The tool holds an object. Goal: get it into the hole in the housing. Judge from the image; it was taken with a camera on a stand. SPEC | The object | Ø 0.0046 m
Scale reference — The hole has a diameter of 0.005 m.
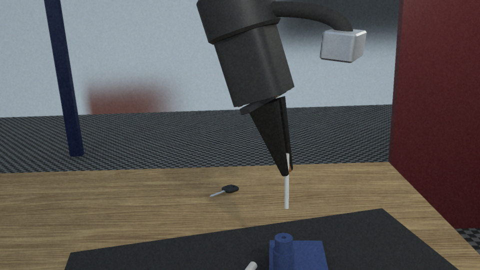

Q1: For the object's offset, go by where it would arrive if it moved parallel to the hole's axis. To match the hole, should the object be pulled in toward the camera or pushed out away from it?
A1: Pulled in

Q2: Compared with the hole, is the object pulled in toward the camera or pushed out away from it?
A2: Pushed out

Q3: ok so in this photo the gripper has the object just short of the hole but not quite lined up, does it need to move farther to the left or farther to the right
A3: farther to the left
